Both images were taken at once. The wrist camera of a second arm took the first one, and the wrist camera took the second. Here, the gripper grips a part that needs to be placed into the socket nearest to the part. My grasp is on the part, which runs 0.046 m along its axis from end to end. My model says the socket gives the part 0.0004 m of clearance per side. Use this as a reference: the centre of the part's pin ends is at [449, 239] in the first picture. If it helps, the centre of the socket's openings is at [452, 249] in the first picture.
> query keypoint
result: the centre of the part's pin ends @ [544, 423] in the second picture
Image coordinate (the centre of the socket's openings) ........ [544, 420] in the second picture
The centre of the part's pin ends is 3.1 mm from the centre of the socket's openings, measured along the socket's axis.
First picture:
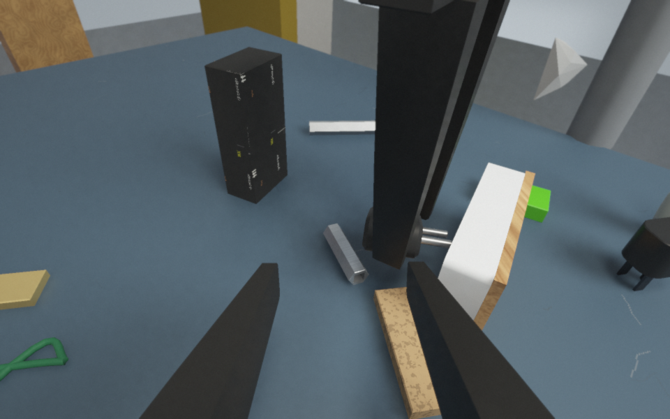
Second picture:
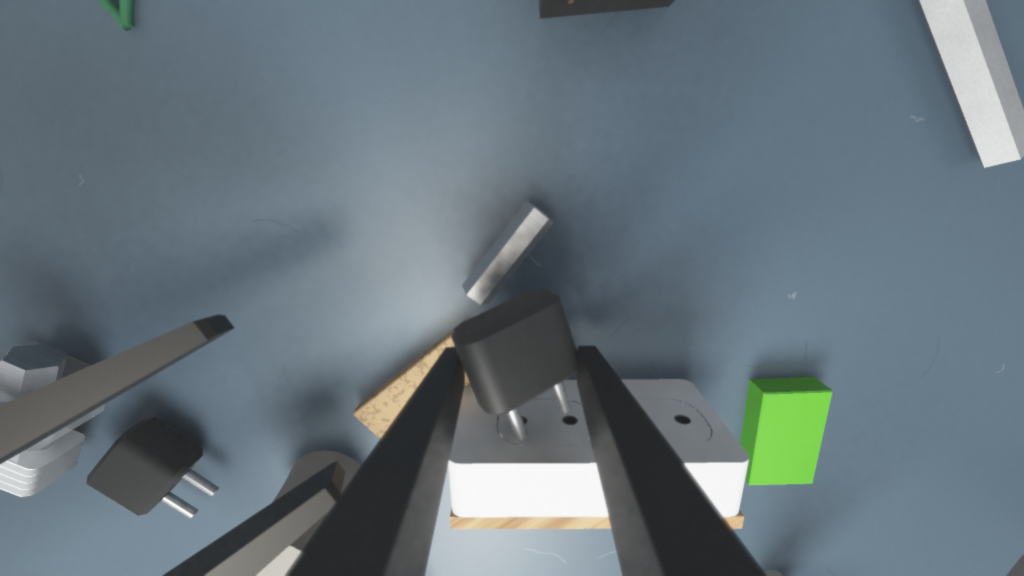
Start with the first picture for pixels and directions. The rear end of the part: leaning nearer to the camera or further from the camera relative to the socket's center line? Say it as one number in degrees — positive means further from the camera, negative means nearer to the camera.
-13
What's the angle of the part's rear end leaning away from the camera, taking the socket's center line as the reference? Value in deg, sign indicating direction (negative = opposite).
-13
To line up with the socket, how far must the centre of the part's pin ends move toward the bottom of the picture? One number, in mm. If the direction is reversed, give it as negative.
4.4
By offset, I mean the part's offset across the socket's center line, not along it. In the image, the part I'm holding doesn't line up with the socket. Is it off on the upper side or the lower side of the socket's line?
upper
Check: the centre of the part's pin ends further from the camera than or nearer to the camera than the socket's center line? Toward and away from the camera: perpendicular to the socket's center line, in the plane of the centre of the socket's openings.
Nearer
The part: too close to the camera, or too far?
Too close
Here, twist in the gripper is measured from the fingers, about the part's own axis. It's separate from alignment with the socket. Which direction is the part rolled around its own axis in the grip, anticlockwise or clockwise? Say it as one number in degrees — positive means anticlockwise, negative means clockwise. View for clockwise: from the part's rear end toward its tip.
27
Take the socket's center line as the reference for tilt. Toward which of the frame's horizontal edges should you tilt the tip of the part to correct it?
Toward the bottom edge
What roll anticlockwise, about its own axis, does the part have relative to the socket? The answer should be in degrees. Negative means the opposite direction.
27
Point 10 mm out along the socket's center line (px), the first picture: [434, 242]
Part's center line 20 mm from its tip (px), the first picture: [412, 233]
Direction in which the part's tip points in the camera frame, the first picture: [0.98, 0.15, -0.14]
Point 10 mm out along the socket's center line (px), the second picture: [545, 397]
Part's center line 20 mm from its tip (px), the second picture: [527, 376]
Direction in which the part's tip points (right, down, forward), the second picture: [0.32, 0.91, 0.27]
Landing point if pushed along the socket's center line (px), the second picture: [544, 430]
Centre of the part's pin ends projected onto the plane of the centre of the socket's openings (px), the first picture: [454, 241]
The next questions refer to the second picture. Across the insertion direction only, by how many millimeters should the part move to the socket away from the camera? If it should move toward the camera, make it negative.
+6.3 mm
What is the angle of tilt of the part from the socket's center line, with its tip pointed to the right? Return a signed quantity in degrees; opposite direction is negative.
17
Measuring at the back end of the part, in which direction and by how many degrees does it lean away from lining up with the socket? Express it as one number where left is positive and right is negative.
+17°
